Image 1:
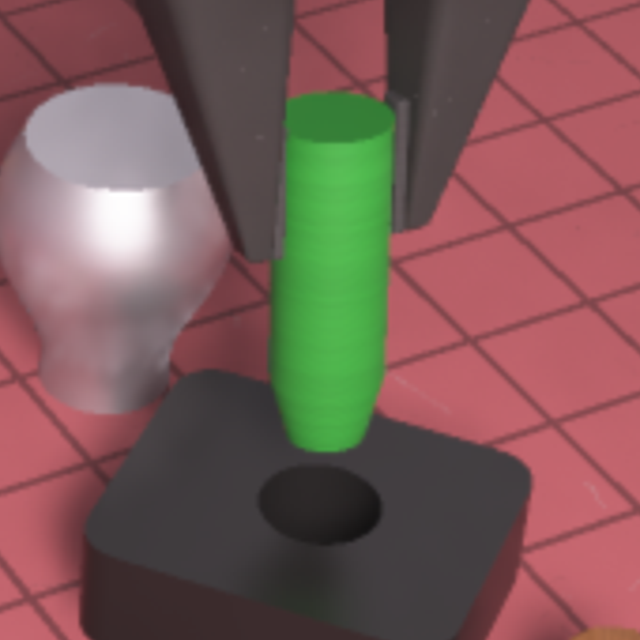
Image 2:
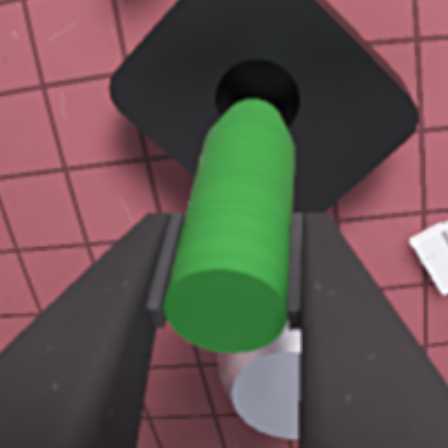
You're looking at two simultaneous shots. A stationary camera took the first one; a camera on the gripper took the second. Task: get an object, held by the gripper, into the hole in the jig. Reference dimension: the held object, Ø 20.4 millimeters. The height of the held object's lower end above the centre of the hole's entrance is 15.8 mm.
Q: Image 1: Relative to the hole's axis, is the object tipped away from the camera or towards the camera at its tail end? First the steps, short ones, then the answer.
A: If it were straight, the object would be seen about 51° from end-on
It's seen about 60° from end-on
Its tail end leans 60 - 51 = 9° away from the camera, so its tip points towards the camera
=> away
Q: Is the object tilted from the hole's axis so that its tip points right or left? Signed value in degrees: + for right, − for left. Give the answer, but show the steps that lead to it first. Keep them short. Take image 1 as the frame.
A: Tip at [324, 431]
50 mm back along its center line: [331, 173]
If it were straight, that would be at [352, 198]
The difference has a component of 23.2 px left
At about 6.01 px/mm, that's 23.2 / 6.01 = 3.9 mm
Its tail end leans asin(3.9 / 50) = 4° that way, so its tip points right
=> +4
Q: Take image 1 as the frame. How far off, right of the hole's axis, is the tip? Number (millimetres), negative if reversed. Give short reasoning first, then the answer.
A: Tip at [324, 431], hole at [320, 504]
Gap along the axis ≈ 15.8 mm
Pushed straight in, it lands at [316, 500]
Its miss has a component of 3.8 px left
Scale that way ≈ 5.64 px/mm
Offset = 3.8 / 5.64 = 0.7 mm
=> -0.7
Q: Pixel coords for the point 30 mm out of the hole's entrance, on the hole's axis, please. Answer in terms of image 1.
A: [335, 371]
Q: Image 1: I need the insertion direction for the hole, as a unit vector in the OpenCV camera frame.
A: [-0.03, 0.74, 0.67]
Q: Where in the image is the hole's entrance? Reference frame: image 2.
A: [257, 100]
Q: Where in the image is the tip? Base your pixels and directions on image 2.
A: [253, 125]
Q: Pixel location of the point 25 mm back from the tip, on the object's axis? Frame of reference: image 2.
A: [243, 186]
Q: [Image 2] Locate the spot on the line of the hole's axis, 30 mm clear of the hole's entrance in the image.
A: [247, 143]
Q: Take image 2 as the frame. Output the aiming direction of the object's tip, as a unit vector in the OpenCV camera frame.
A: [0.00, -0.61, 0.80]
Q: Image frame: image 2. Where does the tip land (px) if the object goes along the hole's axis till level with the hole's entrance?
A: [258, 104]
